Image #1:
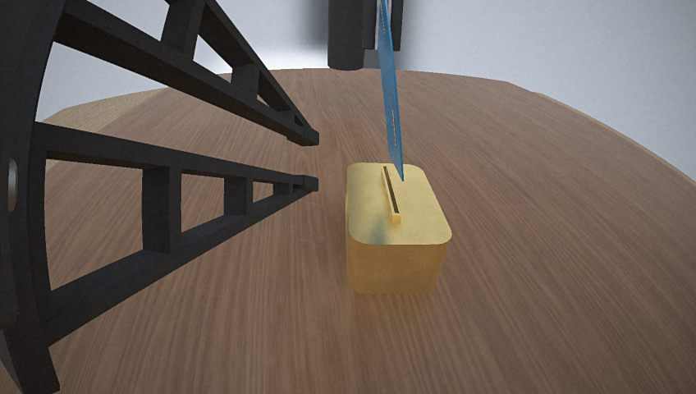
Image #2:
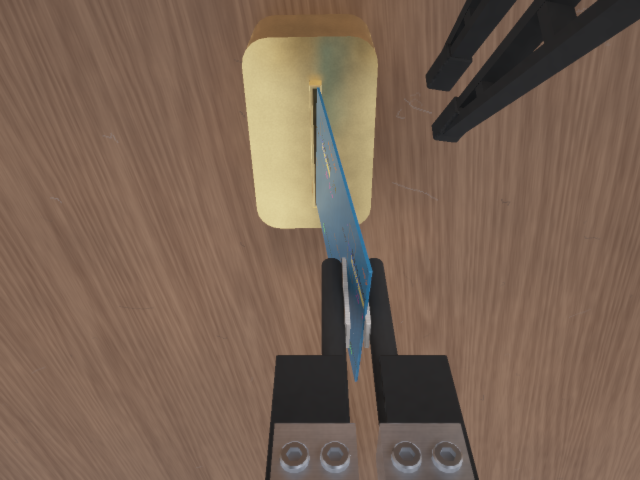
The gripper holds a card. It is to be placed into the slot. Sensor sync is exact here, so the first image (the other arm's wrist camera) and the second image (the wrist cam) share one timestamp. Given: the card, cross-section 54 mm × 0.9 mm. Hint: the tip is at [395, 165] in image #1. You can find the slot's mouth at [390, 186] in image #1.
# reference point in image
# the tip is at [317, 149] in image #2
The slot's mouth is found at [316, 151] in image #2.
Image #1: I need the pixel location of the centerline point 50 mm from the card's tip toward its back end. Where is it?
[386, 72]
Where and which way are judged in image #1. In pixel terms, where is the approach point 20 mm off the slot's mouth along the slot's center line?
[393, 156]
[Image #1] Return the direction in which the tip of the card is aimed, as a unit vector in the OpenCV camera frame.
[0.12, 0.92, 0.36]
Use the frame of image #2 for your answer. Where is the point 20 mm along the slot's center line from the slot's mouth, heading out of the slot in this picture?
[316, 173]
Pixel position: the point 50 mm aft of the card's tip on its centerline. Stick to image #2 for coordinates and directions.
[339, 241]
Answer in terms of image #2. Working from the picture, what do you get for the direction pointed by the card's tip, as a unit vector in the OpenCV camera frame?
[-0.15, -0.72, 0.68]
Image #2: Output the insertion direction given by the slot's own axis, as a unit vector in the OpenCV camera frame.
[0.00, -0.59, 0.81]
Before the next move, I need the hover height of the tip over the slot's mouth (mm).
19 mm
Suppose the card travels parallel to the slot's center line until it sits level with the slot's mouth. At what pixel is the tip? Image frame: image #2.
[317, 129]
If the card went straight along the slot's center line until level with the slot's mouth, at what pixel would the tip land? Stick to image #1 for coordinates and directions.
[391, 195]
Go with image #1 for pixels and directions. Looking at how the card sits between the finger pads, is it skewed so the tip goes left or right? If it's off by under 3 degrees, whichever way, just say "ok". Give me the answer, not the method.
Right
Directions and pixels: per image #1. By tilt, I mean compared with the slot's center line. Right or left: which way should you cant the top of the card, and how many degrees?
Right, 10 degrees
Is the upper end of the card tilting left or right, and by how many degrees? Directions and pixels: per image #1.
Left, 10 degrees
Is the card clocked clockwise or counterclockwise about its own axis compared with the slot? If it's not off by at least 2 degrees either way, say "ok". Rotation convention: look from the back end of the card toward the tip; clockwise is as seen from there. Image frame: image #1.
ok
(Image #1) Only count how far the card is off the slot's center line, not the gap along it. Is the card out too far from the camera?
No
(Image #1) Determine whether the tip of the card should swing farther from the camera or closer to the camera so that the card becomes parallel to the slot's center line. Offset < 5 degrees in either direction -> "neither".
Farther
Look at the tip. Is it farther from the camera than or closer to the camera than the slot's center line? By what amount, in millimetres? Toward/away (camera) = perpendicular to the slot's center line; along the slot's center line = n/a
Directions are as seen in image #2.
Closer, 10 mm
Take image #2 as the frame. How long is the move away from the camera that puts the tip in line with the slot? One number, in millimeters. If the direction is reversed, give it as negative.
10
